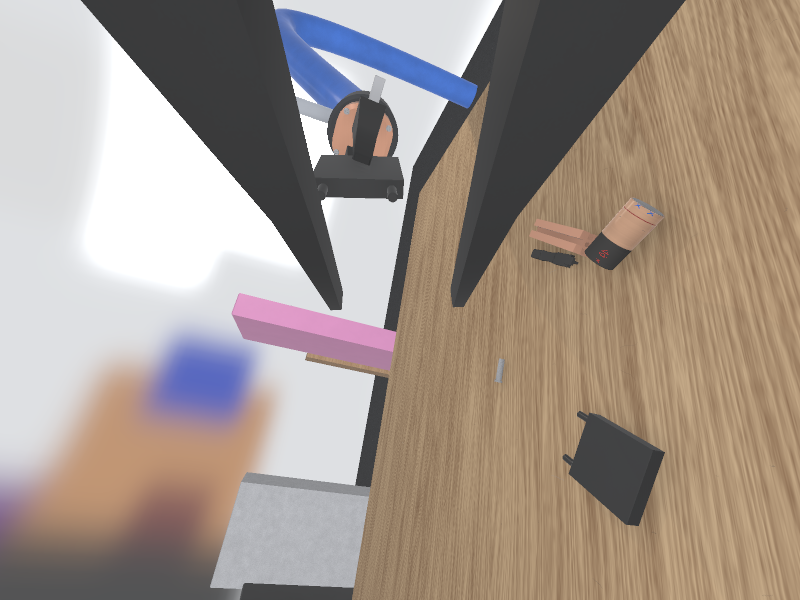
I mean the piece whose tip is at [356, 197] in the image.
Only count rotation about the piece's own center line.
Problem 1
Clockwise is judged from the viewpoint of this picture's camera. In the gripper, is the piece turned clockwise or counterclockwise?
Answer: Counterclockwise
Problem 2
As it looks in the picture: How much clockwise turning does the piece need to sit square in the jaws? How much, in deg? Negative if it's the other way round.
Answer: 18
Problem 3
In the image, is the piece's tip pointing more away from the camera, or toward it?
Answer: Toward
